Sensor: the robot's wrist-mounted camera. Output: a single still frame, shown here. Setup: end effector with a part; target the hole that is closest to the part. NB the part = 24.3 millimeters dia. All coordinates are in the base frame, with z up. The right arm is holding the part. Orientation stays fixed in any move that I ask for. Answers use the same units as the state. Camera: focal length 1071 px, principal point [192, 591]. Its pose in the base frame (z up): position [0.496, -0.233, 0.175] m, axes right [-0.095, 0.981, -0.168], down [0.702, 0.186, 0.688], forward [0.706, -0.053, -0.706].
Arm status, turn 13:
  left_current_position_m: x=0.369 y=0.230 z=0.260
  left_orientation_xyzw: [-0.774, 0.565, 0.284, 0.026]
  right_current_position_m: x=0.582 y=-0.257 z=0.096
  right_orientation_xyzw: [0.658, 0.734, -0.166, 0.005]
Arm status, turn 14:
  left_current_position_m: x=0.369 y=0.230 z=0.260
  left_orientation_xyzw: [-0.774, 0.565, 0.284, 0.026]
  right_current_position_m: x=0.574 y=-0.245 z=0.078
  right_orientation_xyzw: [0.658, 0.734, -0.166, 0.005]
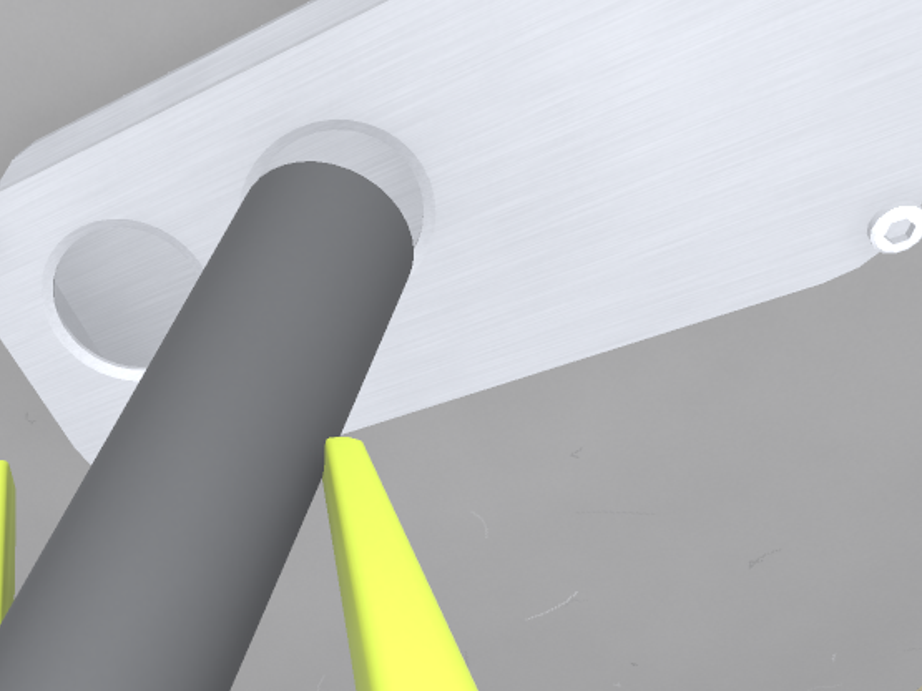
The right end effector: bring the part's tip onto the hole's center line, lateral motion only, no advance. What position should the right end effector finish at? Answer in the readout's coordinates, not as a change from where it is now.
x=0.580 y=-0.244 z=0.078
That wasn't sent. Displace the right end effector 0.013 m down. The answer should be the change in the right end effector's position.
x=0.000 y=0.000 z=-0.013
